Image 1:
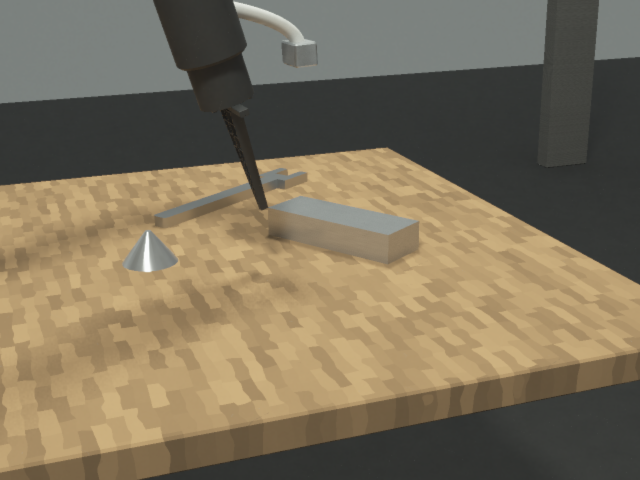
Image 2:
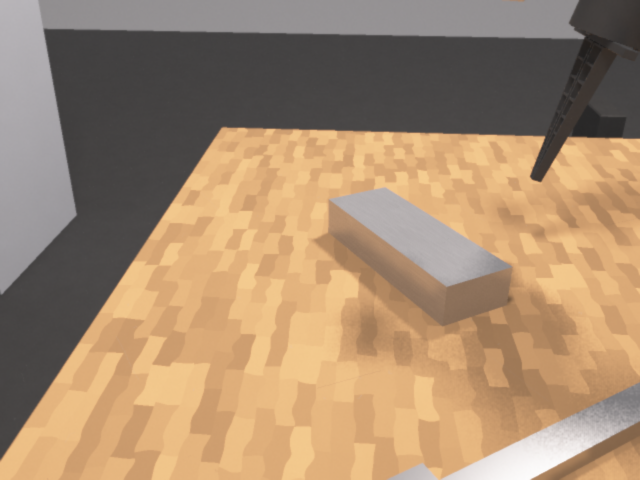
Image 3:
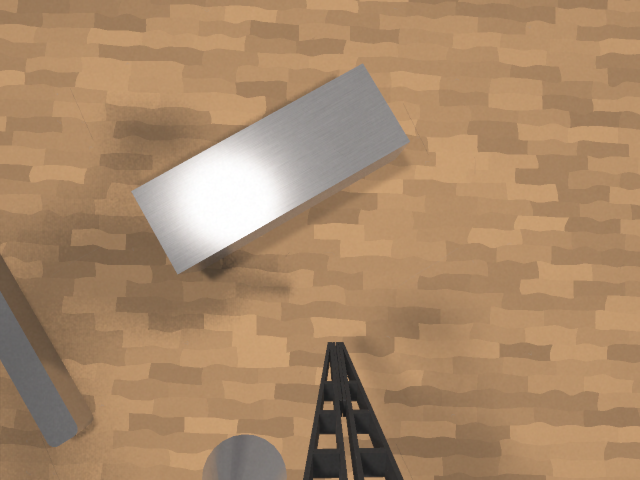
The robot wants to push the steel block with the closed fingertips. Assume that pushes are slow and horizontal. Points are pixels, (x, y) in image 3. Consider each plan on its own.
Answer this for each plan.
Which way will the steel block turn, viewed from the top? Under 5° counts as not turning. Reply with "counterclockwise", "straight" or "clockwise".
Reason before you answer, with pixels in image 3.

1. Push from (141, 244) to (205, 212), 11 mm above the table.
Center of mass: (276, 173)
The line of the push goes through the center of mass.
That leaves almost no lever to turn it.
Answer: straight

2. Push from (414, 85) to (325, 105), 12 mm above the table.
Center of mass: (276, 173)
Looking along the push, its line passes 41 mm right of the center of mass.
Pushing on the right turns it counterclockwise.
Answer: counterclockwise
